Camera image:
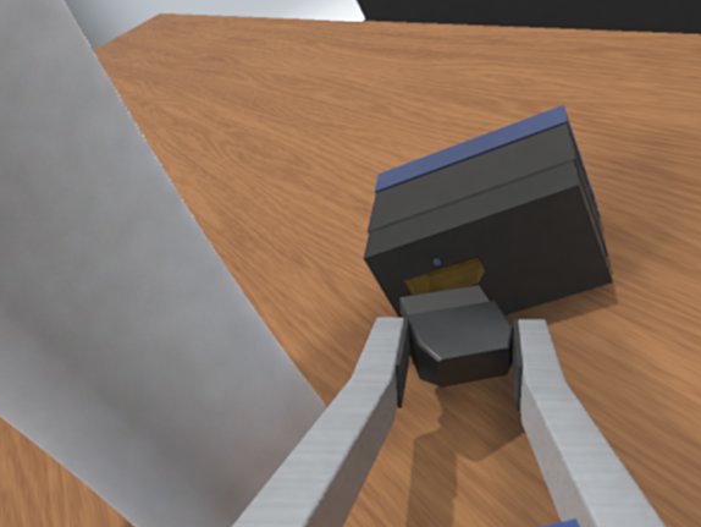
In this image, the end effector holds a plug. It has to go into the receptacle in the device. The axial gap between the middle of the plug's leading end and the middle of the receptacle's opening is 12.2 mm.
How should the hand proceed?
Tilt the plug's tail end 17.1° to the left and 9.2° further from the camera, pivoting on its leading end. Twist it 22.7° anticlockwise, as seen from its tail end. Move the plug 0.2 cm to the right and 0.1 cm further from the camera. Then slide it straight in.
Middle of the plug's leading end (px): (439, 303)
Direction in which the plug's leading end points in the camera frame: [-0.29, -0.48, 0.83]
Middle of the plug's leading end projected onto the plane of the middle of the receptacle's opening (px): (441, 277)
